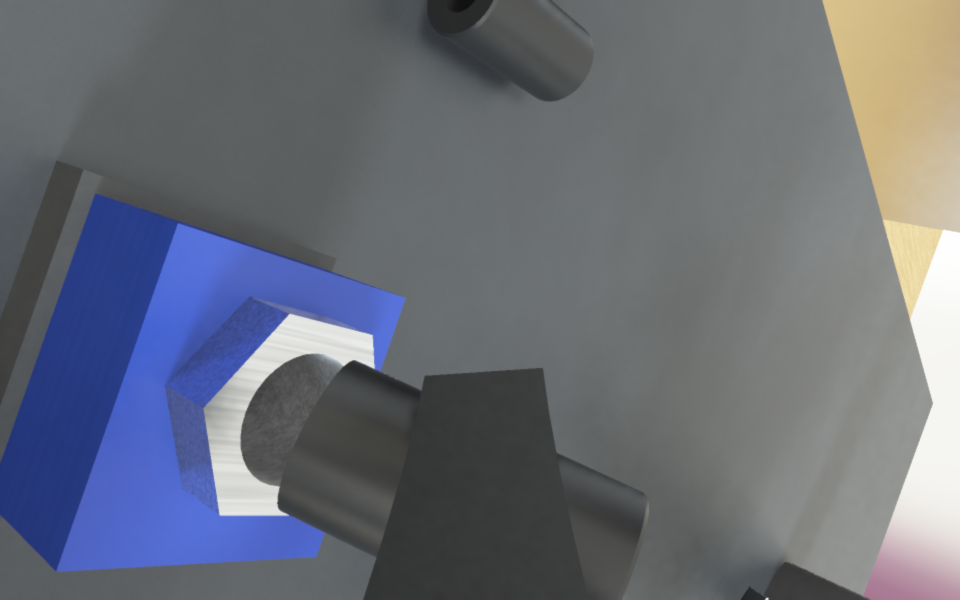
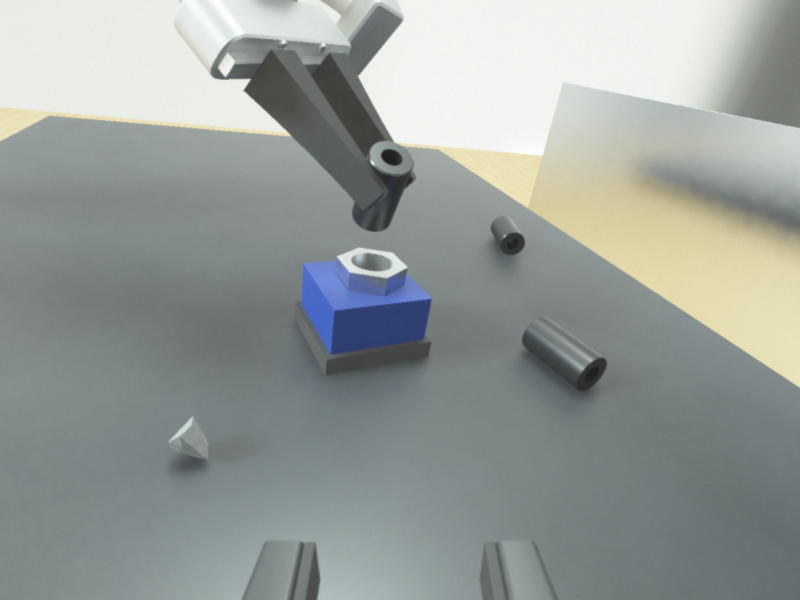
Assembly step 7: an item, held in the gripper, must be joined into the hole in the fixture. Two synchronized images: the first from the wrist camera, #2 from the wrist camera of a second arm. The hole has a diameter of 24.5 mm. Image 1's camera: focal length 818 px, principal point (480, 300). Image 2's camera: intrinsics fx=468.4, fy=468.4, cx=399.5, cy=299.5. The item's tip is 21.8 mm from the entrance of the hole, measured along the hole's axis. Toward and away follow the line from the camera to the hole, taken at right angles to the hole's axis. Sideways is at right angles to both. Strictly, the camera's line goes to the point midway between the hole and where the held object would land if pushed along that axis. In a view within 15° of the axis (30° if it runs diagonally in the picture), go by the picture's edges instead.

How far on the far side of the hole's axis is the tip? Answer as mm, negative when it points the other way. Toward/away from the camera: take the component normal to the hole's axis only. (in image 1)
-17

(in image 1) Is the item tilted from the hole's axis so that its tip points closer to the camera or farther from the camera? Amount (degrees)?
31° closer
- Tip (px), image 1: (320, 434)
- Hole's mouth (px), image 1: (300, 420)
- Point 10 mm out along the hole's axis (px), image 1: (337, 440)
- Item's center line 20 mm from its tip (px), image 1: (446, 494)
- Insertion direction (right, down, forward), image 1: [-0.76, -0.25, 0.61]
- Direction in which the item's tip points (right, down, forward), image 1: [-0.91, -0.40, 0.11]
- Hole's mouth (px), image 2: (372, 261)
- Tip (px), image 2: (371, 215)
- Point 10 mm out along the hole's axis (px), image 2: (374, 245)
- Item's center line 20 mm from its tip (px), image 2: (379, 192)
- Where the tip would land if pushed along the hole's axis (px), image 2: (367, 250)
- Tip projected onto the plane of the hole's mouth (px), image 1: (233, 387)
